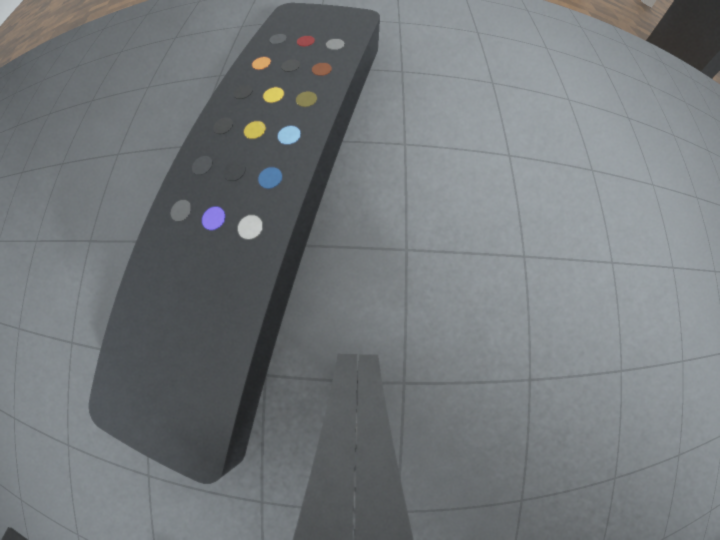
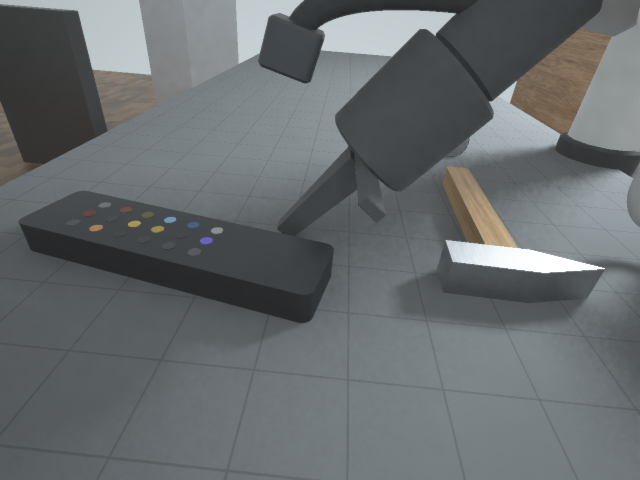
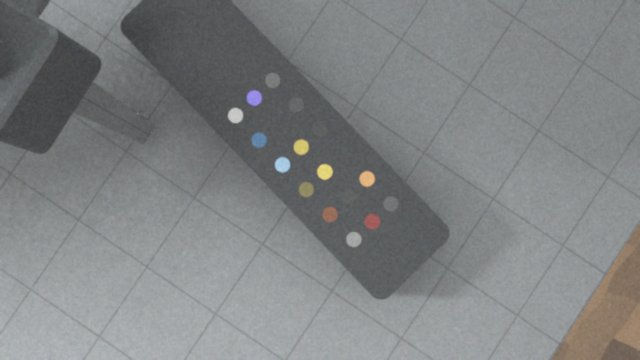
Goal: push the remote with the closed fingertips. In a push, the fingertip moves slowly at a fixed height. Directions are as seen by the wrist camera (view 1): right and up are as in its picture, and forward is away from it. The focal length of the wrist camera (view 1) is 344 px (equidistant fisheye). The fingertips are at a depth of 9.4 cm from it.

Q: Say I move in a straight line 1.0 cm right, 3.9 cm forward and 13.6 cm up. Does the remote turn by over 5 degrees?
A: No.

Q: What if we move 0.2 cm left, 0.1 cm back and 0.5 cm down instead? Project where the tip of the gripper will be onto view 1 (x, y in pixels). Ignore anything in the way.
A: (350, 386)
